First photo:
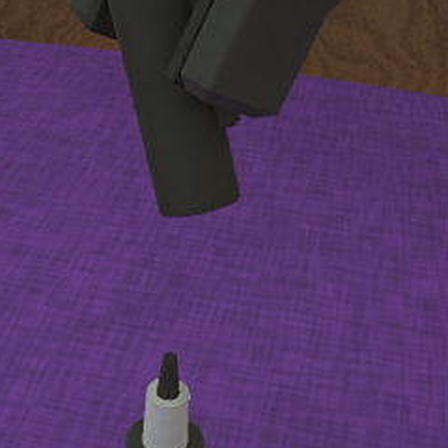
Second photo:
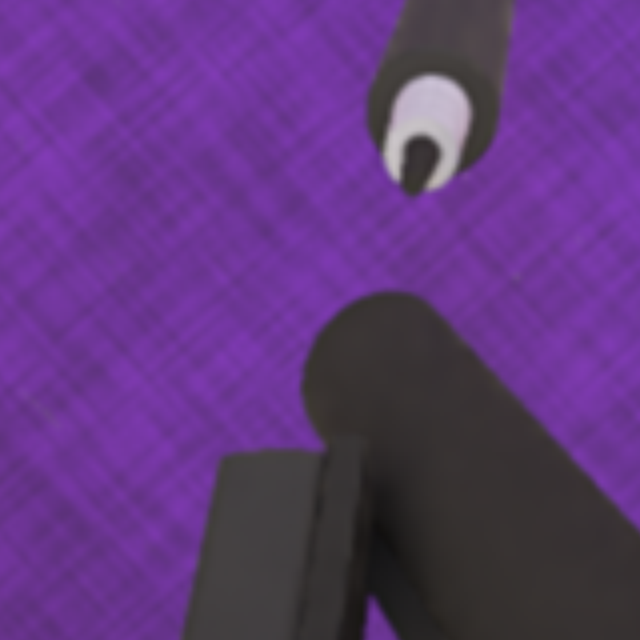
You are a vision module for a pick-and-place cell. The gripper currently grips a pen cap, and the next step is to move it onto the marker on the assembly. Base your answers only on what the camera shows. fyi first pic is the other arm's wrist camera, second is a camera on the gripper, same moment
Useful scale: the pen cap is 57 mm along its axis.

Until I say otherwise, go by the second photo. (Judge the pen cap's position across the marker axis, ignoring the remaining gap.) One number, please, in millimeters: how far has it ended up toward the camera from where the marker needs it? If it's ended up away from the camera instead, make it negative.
-4.1 mm
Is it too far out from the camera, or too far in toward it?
Too far out from the camera, 4.1 mm.
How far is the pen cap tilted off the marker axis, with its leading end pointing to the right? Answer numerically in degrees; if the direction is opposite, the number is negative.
-24
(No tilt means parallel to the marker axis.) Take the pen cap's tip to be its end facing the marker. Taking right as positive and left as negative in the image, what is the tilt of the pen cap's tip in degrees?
-24°
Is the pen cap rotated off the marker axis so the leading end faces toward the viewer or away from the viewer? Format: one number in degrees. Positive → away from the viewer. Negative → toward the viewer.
8
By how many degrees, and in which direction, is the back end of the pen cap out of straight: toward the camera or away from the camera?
8°, toward the camera
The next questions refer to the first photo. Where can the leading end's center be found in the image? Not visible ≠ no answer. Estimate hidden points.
[200, 205]
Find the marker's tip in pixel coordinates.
[170, 357]
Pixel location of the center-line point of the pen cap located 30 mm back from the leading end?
[155, 16]
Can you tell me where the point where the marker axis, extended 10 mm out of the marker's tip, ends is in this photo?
[172, 313]
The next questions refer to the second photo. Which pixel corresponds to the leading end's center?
[377, 370]
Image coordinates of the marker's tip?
[413, 184]
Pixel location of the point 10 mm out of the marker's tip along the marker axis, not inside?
[403, 223]
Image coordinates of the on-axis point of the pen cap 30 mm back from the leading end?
[528, 566]
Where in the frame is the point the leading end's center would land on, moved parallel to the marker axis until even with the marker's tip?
[413, 226]
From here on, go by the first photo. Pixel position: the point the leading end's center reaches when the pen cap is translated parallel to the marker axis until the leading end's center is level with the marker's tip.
[189, 348]
